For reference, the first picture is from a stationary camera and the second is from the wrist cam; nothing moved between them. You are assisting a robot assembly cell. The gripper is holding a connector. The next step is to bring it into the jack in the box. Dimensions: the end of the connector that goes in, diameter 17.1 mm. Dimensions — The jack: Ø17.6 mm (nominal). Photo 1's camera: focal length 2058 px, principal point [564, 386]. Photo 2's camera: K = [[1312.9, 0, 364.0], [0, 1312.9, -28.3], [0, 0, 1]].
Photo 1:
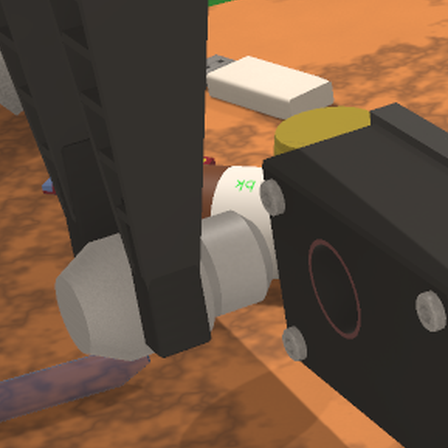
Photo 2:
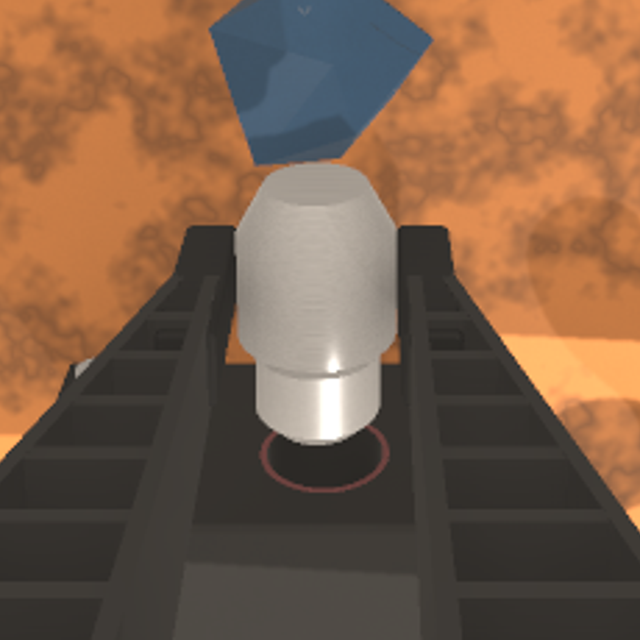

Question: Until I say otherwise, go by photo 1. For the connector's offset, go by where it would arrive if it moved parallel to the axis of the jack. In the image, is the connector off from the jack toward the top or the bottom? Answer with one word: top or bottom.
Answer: top

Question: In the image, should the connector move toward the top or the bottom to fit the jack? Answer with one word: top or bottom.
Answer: bottom

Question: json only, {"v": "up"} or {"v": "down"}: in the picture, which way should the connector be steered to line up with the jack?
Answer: {"v": "down"}

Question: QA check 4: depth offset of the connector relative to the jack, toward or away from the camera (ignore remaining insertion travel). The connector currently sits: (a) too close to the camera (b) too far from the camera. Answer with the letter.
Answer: a

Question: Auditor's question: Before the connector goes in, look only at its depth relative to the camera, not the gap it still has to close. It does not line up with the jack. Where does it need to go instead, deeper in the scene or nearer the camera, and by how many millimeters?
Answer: Deeper in the scene, 6.7 mm

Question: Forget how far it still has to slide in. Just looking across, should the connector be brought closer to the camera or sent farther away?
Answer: farther away
